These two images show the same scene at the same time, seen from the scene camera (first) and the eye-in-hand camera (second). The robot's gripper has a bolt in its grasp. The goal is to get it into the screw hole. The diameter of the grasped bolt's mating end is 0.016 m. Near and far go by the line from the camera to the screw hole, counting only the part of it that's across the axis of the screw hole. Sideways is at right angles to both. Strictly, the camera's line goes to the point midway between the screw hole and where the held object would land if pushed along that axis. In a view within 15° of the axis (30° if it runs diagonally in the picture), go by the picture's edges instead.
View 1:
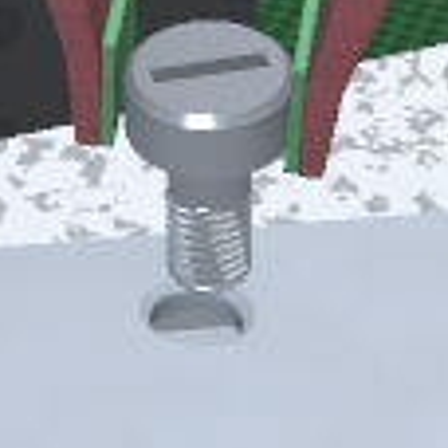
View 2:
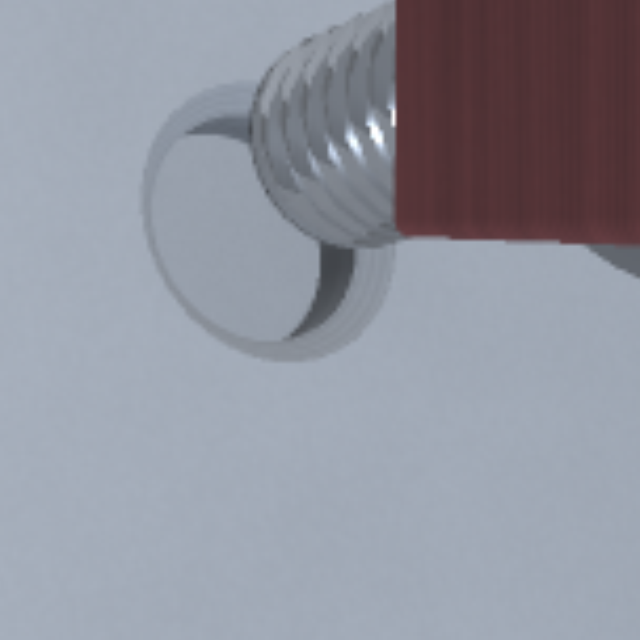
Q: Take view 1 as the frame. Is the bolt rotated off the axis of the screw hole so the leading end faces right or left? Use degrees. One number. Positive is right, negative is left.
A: 3

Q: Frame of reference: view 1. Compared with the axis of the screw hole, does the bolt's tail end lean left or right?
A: left

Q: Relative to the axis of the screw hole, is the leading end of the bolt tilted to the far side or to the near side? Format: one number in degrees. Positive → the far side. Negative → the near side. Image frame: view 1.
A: 6

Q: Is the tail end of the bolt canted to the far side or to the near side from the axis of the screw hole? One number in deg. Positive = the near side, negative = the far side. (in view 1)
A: 6

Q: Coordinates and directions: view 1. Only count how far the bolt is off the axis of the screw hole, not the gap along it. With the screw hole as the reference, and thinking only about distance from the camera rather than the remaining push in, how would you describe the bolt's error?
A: Further from the camera than the target

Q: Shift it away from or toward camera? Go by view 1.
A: Toward
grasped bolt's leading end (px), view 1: (209, 266)
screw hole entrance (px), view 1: (196, 311)
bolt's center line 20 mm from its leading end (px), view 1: (209, 185)
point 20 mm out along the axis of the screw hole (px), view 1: (203, 224)
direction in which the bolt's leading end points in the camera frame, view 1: [0.07, 0.79, 0.61]
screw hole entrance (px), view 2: (270, 219)
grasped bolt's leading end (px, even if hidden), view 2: (342, 143)
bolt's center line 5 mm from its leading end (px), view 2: (383, 129)
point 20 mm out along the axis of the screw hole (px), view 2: (442, 140)
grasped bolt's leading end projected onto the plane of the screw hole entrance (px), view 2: (278, 174)
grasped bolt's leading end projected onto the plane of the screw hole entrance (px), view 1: (206, 301)

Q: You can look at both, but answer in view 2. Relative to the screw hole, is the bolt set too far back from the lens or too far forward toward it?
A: Too far back from the lens, 3 mm.

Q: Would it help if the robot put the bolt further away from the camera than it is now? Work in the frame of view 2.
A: No
